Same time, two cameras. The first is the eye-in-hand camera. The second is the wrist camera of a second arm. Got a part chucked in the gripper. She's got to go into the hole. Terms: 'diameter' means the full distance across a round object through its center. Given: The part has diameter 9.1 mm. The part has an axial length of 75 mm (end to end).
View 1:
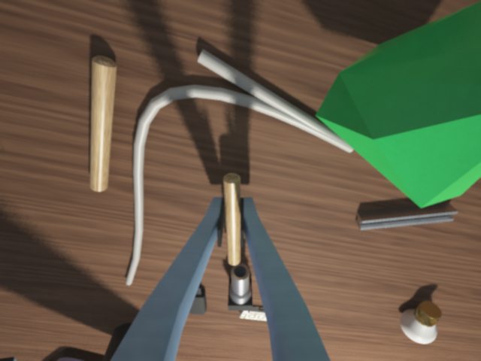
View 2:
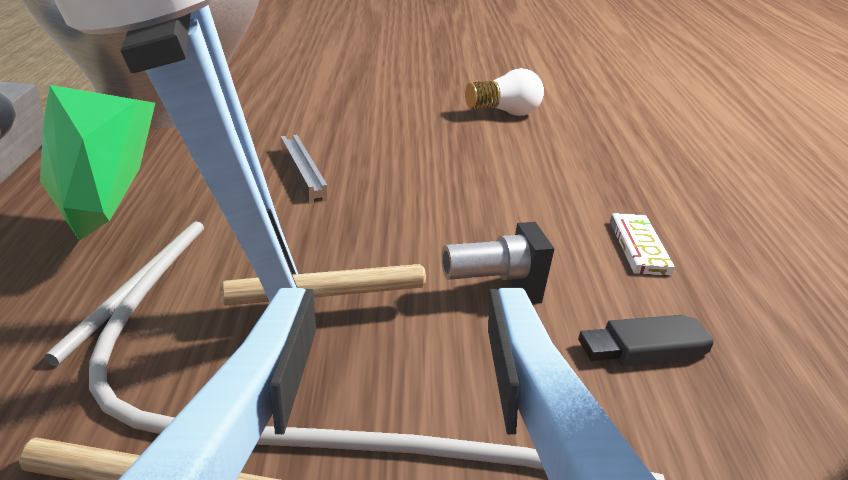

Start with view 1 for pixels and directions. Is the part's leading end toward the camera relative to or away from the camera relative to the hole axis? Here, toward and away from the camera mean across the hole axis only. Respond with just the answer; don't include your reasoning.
Away

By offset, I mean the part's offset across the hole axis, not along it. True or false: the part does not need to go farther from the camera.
True

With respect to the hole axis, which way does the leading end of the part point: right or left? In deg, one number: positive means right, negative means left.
0

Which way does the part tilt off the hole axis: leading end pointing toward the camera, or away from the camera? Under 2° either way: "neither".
neither

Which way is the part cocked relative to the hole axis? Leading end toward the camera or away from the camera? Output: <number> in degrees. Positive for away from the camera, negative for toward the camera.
0
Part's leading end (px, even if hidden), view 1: (234, 260)
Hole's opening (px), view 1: (240, 271)
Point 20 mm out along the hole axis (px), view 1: (240, 255)
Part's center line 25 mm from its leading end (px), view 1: (233, 238)
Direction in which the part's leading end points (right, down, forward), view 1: [0.00, 0.80, 0.60]
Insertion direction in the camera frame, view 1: [0.00, 0.80, 0.60]
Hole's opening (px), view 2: (446, 262)
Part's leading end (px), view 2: (423, 275)
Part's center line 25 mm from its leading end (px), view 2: (359, 281)
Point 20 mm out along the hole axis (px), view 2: (396, 266)
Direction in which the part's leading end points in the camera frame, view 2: [0.97, -0.07, 0.25]
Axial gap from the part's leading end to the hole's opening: 10.1 mm
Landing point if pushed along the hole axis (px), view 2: (448, 273)
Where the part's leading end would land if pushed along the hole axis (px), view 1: (234, 268)

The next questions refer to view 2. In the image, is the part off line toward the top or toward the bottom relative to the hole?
Toward the bottom

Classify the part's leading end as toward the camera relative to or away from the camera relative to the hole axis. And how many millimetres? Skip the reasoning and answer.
Toward, 2.2 mm
